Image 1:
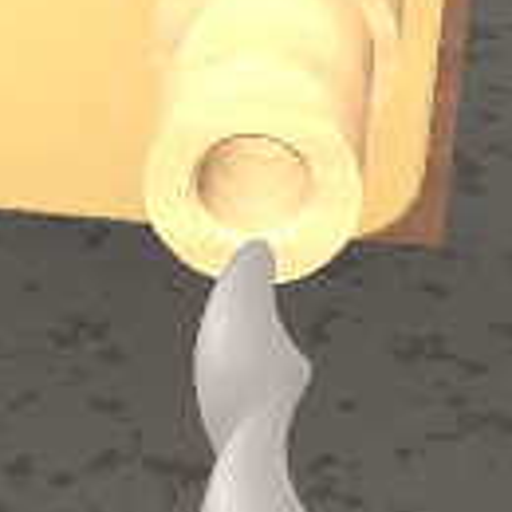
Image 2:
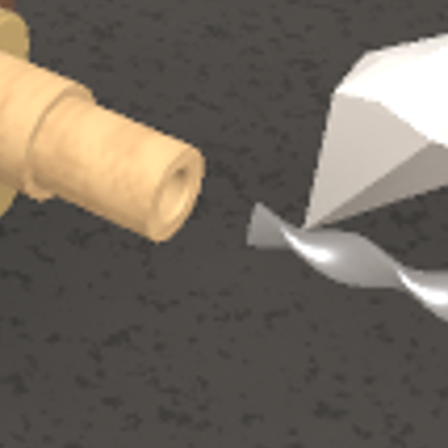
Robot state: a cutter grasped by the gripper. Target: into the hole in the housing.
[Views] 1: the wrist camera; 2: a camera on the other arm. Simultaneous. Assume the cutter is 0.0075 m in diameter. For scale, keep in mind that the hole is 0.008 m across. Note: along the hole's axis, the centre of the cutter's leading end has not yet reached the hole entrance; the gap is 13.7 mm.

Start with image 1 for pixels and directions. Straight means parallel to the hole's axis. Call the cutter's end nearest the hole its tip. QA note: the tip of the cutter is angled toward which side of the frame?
Left

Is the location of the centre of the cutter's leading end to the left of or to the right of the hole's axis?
right

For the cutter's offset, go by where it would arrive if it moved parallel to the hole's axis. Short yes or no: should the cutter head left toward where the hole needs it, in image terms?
Yes

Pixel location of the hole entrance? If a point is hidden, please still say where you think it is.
(252, 190)

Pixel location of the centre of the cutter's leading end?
(248, 284)

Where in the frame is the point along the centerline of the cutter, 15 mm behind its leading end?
(255, 409)

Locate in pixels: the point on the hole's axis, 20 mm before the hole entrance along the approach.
(228, 340)

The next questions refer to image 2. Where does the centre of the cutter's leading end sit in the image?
(253, 223)

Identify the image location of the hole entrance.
(175, 194)

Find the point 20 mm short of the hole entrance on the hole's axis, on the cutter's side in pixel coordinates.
(286, 244)

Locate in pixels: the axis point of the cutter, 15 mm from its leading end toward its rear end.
(343, 256)

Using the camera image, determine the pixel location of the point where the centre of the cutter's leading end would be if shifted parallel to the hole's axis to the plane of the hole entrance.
(178, 190)

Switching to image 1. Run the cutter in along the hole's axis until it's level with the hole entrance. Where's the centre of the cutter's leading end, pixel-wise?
(263, 185)

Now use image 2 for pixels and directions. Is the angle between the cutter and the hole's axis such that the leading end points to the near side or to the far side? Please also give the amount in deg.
5° to the near side
